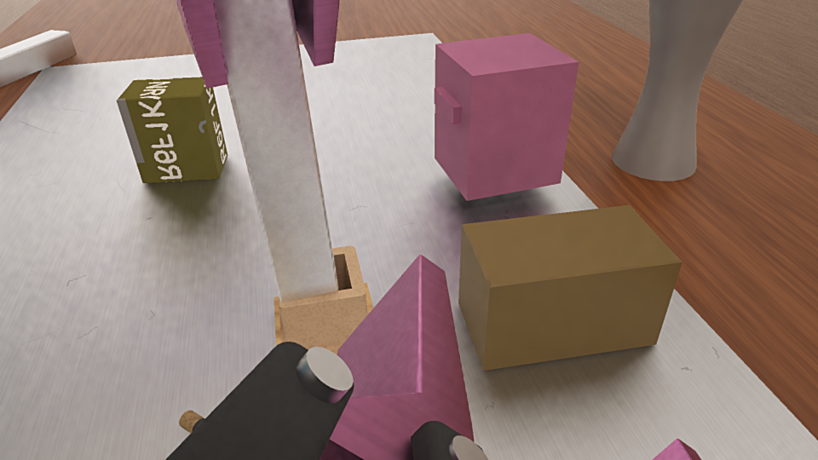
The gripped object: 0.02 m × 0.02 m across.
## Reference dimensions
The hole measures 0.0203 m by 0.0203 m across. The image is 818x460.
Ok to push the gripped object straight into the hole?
Not yet. Swing the gripped object's top 2 degrees right, pivoting on its tip. Move the gripped object 4 mm right and 2 mm away from the camera. Then push it straight in.

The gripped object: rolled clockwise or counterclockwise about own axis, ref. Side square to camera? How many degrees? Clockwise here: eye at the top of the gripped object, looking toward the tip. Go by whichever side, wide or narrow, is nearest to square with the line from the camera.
1 degree clockwise

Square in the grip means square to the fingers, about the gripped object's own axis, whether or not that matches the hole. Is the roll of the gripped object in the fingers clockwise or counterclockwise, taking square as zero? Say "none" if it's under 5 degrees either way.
clockwise

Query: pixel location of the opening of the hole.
[319, 274]

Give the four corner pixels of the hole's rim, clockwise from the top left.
[288, 261], [344, 253], [352, 288], [291, 297]

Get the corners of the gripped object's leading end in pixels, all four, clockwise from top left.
[276, 266], [331, 255], [339, 290], [279, 302]

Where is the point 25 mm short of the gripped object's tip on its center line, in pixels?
[294, 218]

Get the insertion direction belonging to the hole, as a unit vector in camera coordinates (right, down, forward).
[0.02, 0.82, 0.57]

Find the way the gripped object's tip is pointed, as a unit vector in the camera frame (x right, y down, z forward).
[0.05, 0.82, 0.58]

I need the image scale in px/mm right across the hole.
2.9

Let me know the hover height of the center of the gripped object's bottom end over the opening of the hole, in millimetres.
1

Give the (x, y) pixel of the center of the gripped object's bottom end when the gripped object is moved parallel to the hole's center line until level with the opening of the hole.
[306, 279]

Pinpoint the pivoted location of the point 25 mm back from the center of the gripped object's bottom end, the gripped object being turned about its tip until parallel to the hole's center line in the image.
[297, 218]
